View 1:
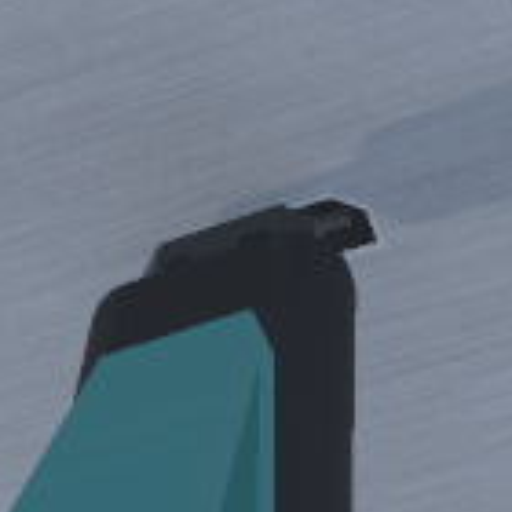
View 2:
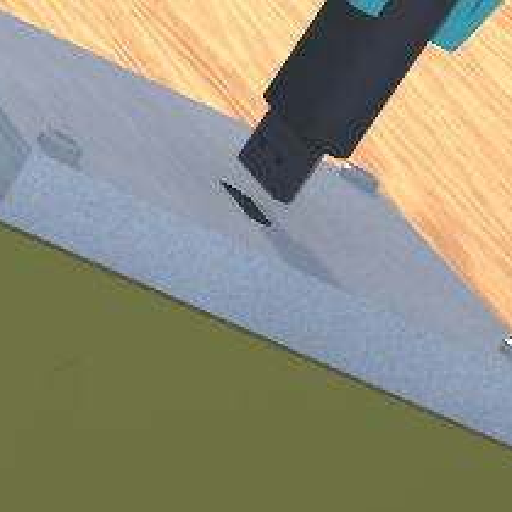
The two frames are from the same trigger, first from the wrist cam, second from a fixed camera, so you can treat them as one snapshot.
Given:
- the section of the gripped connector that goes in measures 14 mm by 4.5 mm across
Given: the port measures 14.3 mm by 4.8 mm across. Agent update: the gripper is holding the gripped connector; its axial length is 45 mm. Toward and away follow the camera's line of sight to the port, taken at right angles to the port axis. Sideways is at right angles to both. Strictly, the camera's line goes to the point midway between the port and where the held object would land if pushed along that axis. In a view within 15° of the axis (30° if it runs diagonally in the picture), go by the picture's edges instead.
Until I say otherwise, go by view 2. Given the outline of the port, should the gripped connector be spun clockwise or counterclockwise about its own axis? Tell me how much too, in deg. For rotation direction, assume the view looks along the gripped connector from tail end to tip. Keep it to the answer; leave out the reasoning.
clockwise, 2°
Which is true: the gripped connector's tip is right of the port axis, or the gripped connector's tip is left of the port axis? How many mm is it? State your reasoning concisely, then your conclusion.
Tip at (265, 183), port at (247, 205)
Gap along the axis ≈ 3.1 mm
Pushed straight in, it lands at (253, 202)
Its miss has a component of 4.4 px right
Scale that way ≈ 7.25 px/mm
Offset = 4.4 / 7.25 = 0.6 mm
Final answer: right, 0.6 mm
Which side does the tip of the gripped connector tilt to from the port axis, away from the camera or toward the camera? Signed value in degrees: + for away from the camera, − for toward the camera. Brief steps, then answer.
If it were straight, the gripped connector would be seen about 80° from end-on
It's seen about 80° from end-on
Its tail end leans 80 - 80 = 0°
Final answer: 0
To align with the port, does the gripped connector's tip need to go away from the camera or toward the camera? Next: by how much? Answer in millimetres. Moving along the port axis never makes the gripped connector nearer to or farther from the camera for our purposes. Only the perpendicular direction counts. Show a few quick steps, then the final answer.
View 2: tip at (265, 183), port at (247, 205)
View 1: tip at (230, 247), port at (279, 241)
Let g be the gap along the axis, d the offset away from view 2's camera, and s the offset to the right in view 2
s ≈ 0.6 mm
In view 2 it looks 3.8 mm out along the axis: 0.98 g + 0.19 d = 3.8
In view 1 it looks -3.7 mm across the axis (right is positive): -0.99 d + 0.1 s = -3.7
Solving: g = 3.1 mm, d = 3.8 mm
Final answer: toward, 3.8 mm
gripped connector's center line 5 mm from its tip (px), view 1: (226, 279)
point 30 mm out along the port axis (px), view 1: (266, 471)
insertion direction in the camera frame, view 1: [0.07, -0.38, 0.92]
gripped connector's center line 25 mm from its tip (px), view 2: (370, 29)
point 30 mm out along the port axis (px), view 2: (367, 15)
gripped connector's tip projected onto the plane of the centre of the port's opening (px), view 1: (232, 227)
